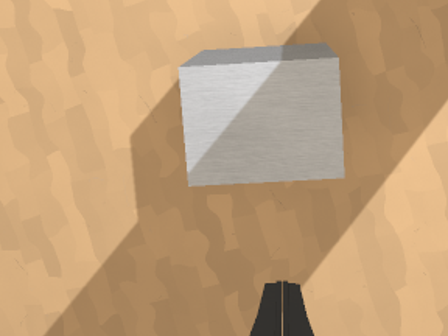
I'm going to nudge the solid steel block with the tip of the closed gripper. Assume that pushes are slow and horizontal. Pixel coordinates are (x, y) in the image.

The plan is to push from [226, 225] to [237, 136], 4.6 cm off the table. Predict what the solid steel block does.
It slides, and turns clockwise by about 10° (seen from above).
